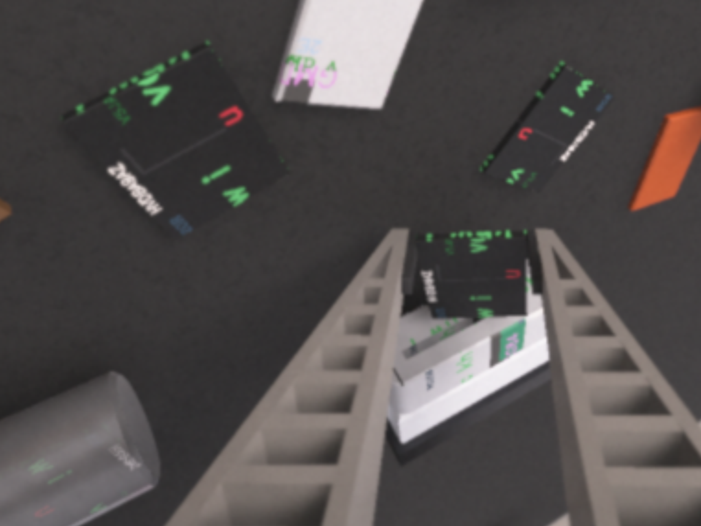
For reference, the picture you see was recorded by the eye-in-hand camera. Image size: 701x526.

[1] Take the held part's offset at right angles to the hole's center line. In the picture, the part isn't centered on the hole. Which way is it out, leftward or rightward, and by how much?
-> Rightward, 8.3 mm
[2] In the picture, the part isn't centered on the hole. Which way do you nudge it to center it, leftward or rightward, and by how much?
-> Leftward, 8.3 mm
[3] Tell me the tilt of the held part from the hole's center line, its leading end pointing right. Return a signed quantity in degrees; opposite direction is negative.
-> 4
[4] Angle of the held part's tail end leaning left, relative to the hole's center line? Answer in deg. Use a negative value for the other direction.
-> 4
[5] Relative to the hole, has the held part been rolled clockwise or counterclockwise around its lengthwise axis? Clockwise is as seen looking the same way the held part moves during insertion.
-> clockwise
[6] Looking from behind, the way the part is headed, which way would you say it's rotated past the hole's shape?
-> Clockwise.
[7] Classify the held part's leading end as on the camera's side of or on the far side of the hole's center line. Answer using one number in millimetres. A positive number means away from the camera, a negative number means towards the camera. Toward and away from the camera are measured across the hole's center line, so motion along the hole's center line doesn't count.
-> 2.1
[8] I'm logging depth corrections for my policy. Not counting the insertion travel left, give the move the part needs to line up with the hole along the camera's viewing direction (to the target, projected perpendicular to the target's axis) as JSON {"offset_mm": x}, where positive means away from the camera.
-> {"offset_mm": -2.1}
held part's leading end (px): [479, 314]
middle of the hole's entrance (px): [446, 333]
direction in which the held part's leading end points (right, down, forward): [0.07, 0.69, 0.72]
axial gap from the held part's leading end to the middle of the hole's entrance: 5.0 mm
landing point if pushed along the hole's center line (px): [479, 325]
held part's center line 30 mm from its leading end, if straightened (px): [481, 237]
